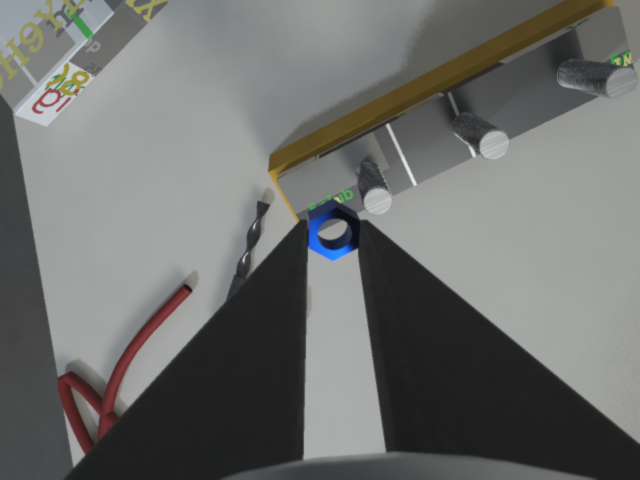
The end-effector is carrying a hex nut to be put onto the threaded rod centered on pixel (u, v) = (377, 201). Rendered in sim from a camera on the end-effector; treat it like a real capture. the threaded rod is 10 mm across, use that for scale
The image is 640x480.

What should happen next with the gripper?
Tilt the hex nut's tail end 5.7° left, pivoting on its leading end. Move the hex nut 17 mm right and 4 mm to the near side. Then push it straight on.
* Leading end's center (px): [330, 224]
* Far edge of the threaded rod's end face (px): [380, 215]
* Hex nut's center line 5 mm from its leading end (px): [333, 230]
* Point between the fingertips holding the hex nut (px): [333, 238]
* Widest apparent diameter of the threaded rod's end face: 30 px
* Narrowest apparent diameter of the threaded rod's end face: 27 px
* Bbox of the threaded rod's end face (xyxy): [363, 187, 392, 215]
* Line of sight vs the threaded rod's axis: 21.1°
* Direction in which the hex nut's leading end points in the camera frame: [-0.12, -0.40, 0.91]
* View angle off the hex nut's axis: 23.8°
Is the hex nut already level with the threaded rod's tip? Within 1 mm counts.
Yes
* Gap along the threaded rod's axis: 1 mm
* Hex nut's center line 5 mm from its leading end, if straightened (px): [331, 230]
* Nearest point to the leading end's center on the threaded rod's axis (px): [378, 202]
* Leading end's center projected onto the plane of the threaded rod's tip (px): [330, 223]
